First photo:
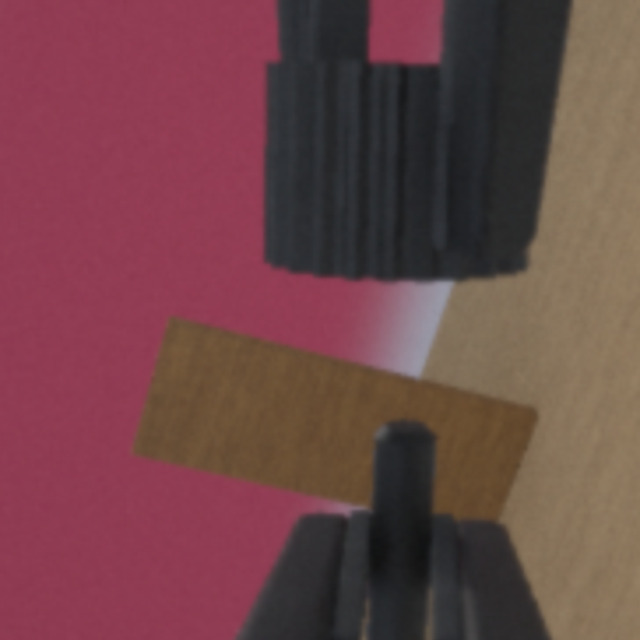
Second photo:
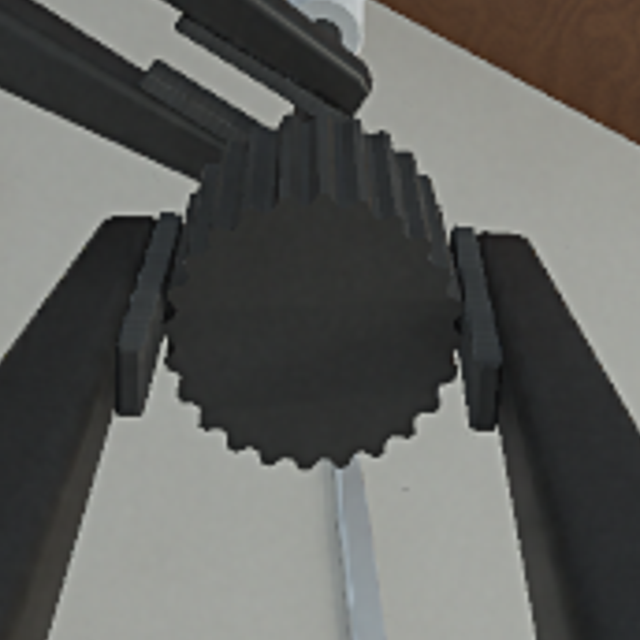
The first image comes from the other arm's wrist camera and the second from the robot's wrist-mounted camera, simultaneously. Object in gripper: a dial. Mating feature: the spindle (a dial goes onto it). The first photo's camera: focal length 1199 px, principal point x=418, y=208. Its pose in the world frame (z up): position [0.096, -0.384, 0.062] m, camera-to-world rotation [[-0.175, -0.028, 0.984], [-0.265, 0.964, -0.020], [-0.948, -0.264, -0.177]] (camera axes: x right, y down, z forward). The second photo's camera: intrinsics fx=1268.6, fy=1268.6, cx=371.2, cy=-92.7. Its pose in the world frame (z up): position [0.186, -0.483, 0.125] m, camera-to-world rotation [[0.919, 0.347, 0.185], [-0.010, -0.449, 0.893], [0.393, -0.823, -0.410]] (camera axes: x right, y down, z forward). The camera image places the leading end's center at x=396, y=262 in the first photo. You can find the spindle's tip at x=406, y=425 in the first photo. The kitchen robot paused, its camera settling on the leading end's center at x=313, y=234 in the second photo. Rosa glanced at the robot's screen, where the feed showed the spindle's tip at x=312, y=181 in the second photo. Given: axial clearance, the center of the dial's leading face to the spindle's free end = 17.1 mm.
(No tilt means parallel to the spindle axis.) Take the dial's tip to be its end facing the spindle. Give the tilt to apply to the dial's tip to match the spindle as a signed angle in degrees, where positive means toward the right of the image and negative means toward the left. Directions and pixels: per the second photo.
+1.7°

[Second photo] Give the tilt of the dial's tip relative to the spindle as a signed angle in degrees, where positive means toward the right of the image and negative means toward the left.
-1.7°

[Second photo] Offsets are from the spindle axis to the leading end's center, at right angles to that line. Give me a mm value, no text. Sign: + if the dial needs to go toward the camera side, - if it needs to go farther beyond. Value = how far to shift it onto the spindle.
-1.7

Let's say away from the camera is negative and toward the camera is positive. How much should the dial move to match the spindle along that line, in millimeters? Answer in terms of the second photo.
-1.7 mm

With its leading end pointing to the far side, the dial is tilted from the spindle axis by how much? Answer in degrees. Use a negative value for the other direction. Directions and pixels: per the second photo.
+0.2
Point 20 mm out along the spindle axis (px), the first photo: x=414, y=234
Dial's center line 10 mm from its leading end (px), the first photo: x=398, y=164
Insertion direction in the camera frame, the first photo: [-0.04, 0.99, 0.12]
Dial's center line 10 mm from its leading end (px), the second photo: x=314, y=281
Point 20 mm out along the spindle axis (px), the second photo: x=306, y=262
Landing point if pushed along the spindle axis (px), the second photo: x=317, y=168
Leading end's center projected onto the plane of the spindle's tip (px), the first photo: x=389, y=425

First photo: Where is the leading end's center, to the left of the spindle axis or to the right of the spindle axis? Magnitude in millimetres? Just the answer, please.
Left, 1.7 mm

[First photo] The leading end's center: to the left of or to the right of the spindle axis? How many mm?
Left, 1.7 mm
